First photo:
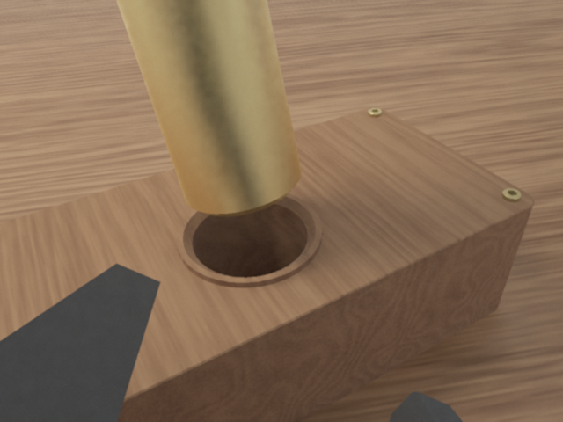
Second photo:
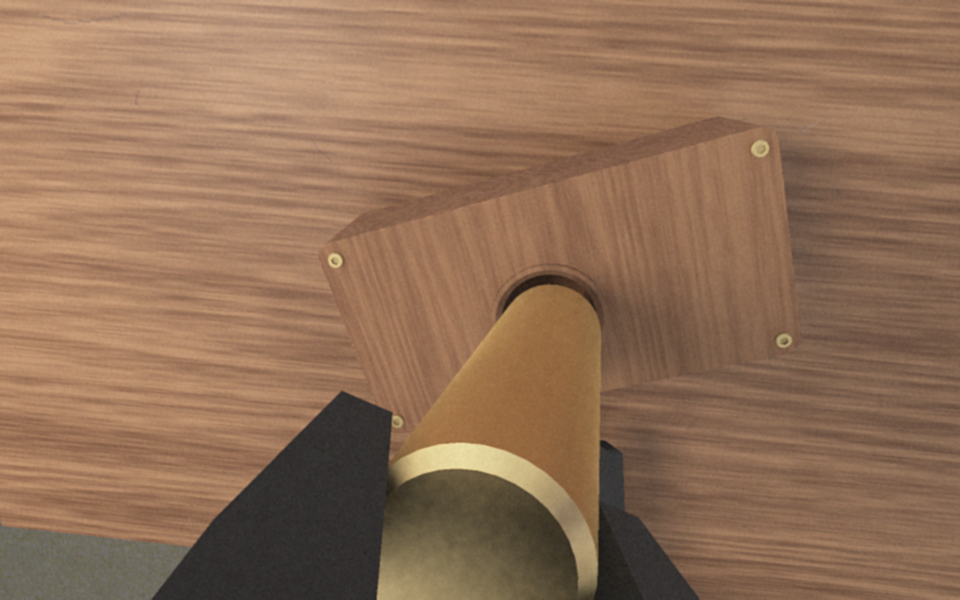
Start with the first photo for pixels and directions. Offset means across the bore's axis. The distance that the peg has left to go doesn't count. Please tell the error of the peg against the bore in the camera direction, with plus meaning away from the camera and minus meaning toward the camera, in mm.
+2 mm

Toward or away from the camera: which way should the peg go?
Toward the camera

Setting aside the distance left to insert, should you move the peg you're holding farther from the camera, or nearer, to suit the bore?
Nearer

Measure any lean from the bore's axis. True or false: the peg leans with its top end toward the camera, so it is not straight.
False

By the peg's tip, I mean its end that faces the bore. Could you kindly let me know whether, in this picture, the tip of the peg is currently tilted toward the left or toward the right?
The tip is tilted toward the right.
